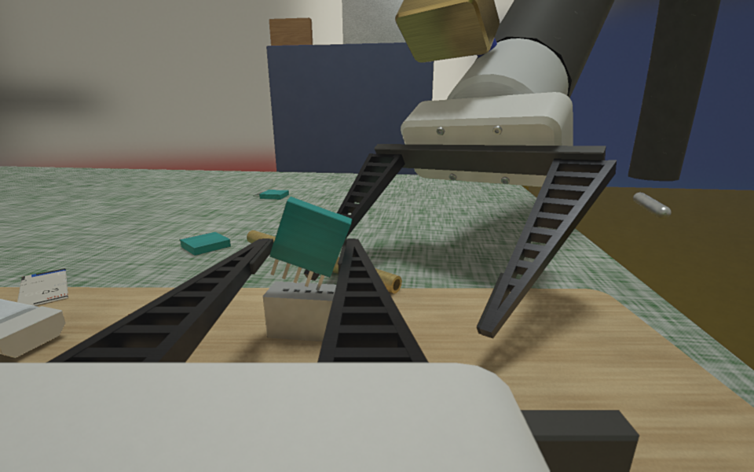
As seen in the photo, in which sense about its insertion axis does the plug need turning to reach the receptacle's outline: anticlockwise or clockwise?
clockwise

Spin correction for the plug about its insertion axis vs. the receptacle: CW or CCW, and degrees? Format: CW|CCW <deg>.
CW 7

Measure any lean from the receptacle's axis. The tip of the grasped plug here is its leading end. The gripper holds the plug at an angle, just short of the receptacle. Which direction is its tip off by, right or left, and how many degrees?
Left, 20 degrees

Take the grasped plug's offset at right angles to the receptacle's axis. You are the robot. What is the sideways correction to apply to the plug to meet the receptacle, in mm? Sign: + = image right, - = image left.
+5 mm

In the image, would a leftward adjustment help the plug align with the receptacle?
No

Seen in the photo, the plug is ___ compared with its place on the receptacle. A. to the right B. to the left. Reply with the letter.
B

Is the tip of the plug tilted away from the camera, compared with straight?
Yes
